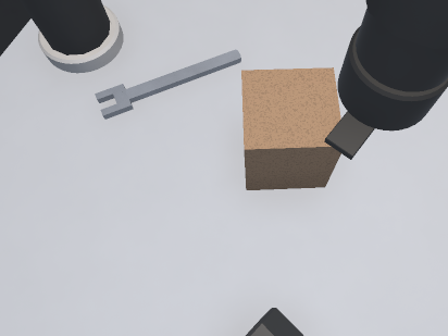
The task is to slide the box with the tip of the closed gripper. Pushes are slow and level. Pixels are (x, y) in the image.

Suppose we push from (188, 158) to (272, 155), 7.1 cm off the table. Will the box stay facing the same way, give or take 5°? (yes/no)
no
